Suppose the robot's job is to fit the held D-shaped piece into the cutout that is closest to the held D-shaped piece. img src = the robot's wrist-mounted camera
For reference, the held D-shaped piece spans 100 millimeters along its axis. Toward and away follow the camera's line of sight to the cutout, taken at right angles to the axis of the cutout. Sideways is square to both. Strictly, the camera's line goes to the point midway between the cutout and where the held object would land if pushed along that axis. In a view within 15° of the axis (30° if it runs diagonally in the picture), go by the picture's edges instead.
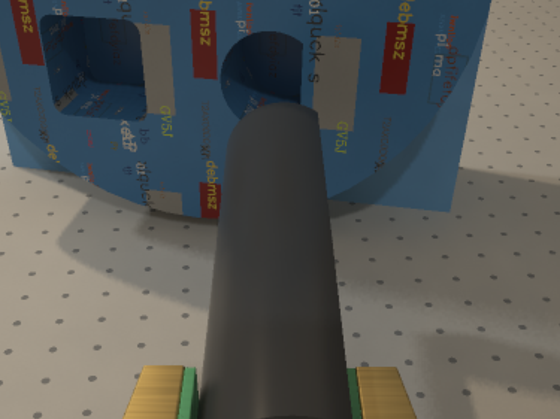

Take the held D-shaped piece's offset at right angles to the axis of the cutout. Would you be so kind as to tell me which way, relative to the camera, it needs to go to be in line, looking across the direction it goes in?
Toward the camera
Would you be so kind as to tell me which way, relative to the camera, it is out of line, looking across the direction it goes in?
Away from the camera
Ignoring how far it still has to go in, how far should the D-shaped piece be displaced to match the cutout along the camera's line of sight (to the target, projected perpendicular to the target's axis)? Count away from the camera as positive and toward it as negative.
-3.5 mm
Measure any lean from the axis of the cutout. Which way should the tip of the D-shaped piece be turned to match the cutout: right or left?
Right
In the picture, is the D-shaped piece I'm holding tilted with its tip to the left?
Yes
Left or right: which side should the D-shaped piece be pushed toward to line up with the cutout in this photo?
left
